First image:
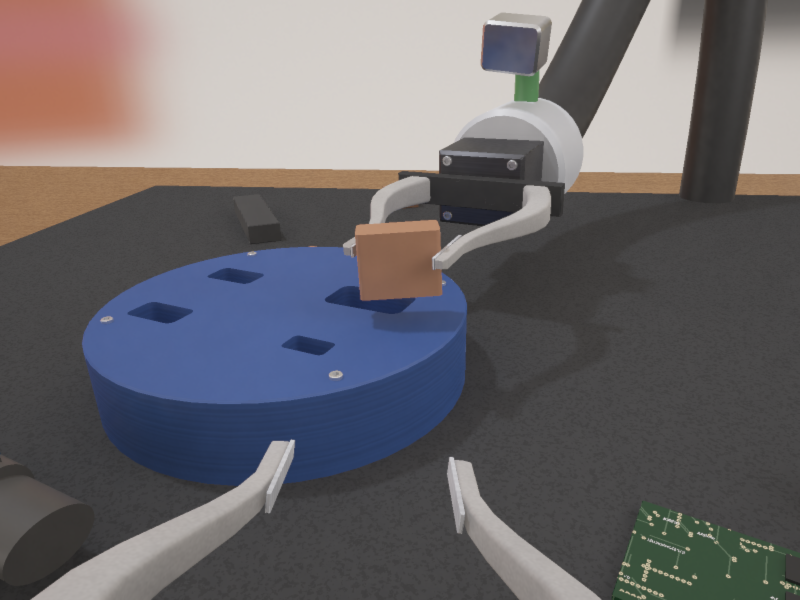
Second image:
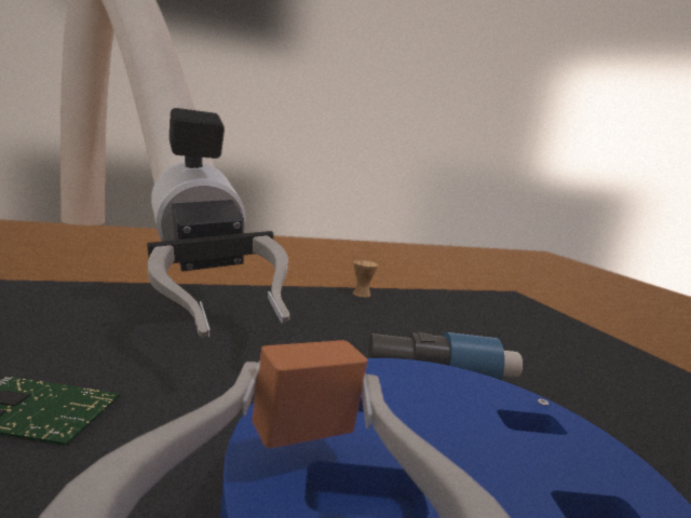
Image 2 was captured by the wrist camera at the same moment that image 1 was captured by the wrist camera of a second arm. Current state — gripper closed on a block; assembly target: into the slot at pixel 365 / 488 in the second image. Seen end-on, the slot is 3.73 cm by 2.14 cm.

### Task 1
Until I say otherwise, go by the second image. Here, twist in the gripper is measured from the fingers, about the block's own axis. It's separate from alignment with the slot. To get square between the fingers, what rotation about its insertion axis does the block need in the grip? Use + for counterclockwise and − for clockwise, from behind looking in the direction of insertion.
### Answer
-28°
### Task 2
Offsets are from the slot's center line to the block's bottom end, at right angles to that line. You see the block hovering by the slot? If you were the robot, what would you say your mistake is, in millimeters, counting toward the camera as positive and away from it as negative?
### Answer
-10.1 mm
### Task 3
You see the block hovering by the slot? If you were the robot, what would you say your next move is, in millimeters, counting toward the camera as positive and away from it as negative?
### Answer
+10.1 mm
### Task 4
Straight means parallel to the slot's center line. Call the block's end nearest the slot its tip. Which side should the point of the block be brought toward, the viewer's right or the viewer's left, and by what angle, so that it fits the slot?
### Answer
The viewer's right, 3°
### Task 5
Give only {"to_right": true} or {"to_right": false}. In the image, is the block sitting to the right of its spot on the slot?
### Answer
{"to_right": false}
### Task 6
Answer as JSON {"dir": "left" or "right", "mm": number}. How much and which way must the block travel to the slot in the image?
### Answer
{"dir": "right", "mm": 22.3}
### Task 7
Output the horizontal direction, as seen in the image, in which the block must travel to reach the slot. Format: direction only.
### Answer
right
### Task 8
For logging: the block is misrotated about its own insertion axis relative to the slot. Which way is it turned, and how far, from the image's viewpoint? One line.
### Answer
counterclockwise 27 degrees
